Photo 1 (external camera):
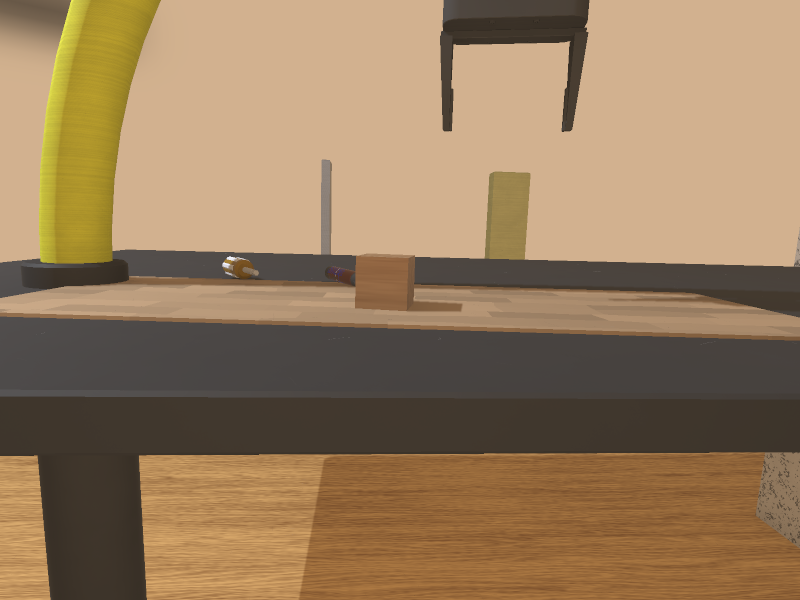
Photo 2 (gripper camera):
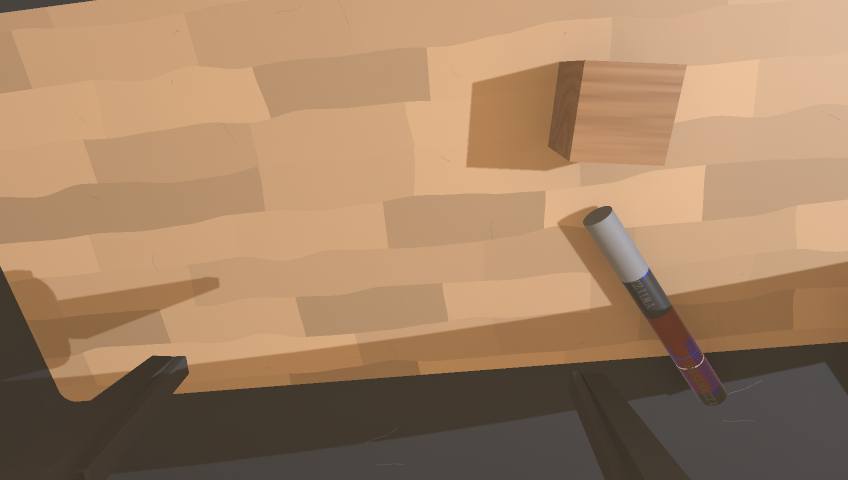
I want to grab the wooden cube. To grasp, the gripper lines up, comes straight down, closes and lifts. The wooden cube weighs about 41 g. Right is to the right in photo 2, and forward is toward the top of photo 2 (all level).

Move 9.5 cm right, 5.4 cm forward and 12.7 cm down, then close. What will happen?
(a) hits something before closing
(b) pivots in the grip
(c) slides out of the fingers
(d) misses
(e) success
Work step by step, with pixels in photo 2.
Open fingertips: (513, 99) and (716, 105)
Their height above the table: 2.0 cm
Way in: clear.
The fingers overlap it by 2.1 cm from their tips.
Width at the pads: 4.0 cm
Once gripped, the pads press on it head-on.
Weight: about 41 g
Center of mass: (608, 110), 0.4 cm horizontally from the middle of where it's gripped
The pads can hold that.
Answer: e

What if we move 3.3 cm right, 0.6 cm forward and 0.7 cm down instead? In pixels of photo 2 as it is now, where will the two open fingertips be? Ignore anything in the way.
(327, 328) and (694, 343)

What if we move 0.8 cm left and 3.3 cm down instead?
(218, 299) and (514, 311)
